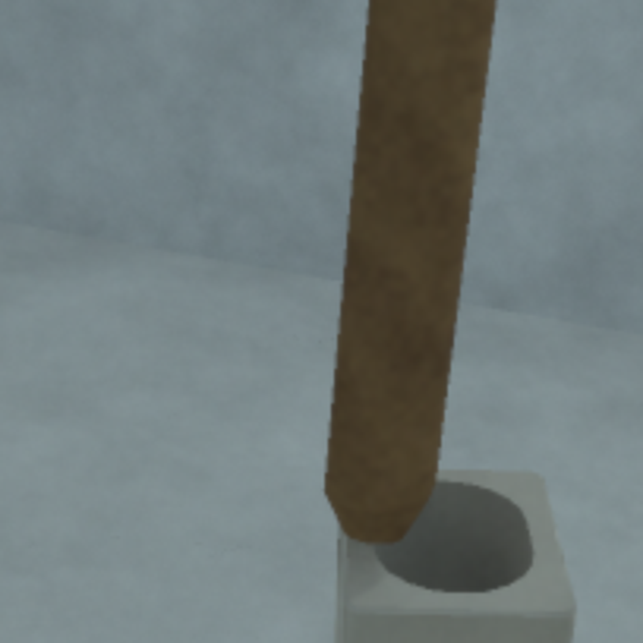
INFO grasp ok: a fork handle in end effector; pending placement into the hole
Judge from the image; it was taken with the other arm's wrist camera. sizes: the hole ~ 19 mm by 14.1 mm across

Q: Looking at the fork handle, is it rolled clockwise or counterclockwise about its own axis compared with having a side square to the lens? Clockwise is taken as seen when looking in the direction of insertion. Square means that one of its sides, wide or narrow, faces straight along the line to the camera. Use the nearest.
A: Clockwise
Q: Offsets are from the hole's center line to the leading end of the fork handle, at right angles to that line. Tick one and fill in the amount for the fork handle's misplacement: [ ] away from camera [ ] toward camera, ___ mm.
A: Toward camera, 0.9 mm
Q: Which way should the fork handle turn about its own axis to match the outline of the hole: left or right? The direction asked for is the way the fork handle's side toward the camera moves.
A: Right
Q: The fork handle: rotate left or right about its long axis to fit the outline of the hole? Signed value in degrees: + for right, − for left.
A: 13
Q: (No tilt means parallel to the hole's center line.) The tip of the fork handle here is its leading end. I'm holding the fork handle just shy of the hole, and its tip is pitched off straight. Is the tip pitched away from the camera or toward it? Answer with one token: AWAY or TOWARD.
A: TOWARD
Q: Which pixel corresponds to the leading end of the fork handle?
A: (376, 526)
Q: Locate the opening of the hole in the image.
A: (451, 533)
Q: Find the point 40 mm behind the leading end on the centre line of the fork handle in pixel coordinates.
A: (429, 44)
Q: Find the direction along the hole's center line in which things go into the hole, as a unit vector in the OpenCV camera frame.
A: [-0.03, 0.82, 0.58]
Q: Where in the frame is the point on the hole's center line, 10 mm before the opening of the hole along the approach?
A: (460, 433)
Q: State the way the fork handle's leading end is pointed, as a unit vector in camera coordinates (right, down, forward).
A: [-0.09, 0.90, 0.43]
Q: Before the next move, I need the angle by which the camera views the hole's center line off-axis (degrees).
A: 59°
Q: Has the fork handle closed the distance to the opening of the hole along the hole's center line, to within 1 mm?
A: Yes
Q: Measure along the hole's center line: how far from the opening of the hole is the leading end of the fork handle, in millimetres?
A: 0.8 mm
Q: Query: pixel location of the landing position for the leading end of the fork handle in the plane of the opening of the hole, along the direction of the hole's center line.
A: (375, 534)
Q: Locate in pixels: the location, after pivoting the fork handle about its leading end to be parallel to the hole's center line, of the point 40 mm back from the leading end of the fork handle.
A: (402, 57)
